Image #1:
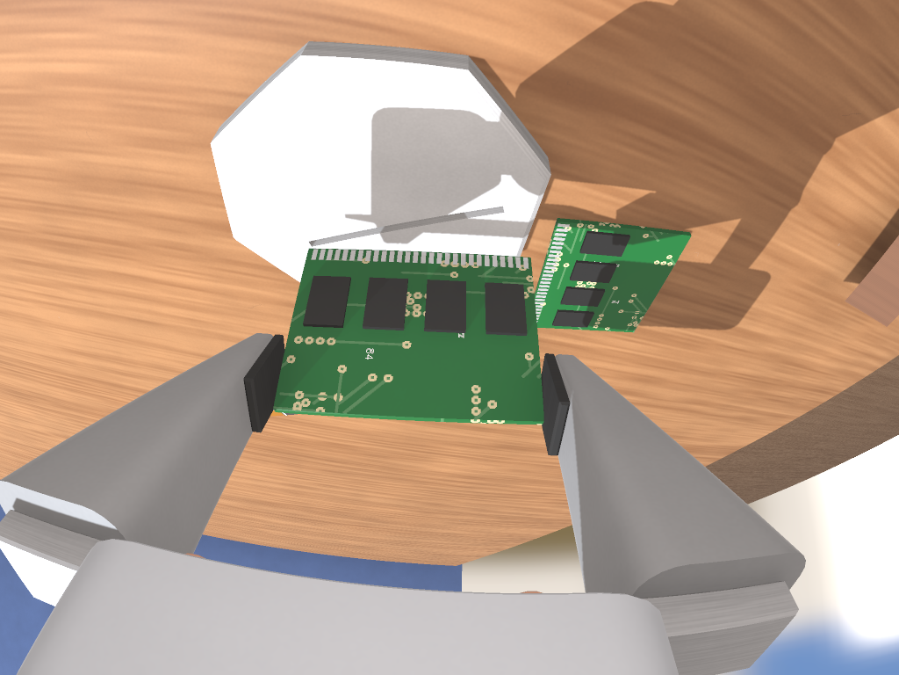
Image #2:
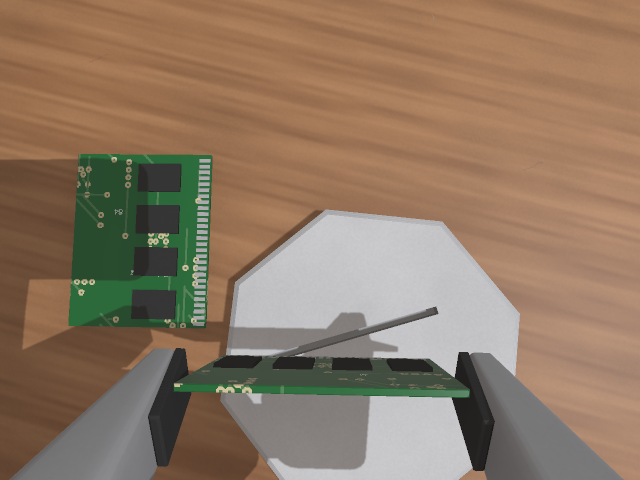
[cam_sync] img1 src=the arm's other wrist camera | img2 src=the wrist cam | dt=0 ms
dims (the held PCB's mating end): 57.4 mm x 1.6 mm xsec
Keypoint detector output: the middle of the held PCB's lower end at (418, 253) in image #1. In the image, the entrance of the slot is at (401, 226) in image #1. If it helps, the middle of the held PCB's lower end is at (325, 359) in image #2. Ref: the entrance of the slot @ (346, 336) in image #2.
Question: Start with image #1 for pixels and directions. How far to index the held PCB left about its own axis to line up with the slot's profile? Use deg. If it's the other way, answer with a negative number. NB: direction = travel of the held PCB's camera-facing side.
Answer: 17.0
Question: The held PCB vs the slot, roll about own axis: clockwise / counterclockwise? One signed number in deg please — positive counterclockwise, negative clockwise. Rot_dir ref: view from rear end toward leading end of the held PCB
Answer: -17.0
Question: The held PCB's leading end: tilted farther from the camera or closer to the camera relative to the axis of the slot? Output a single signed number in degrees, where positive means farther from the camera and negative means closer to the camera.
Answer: 0.0
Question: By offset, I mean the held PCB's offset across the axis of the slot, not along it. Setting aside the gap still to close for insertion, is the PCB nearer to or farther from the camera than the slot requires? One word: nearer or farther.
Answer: nearer
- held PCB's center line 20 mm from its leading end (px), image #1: (413, 317)
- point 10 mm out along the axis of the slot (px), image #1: (398, 252)
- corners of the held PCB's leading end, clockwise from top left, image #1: (312, 247), (527, 256), (526, 260), (313, 251)
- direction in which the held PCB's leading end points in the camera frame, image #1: [0.02, -0.85, 0.53]
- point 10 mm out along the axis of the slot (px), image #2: (346, 339)
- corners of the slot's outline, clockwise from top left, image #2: (254, 359), (435, 306), (438, 314), (256, 366)
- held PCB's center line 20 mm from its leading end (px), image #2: (323, 370)
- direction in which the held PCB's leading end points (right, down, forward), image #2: [0.04, 0.09, 0.99]
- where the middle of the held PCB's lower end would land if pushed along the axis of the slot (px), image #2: (327, 353)
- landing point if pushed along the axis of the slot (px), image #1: (422, 213)
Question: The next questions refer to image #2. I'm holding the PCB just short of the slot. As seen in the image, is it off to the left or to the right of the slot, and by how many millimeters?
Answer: To the left, 6 mm
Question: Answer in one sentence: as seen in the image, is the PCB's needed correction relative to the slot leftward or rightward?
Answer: Its needed correction is rightward.
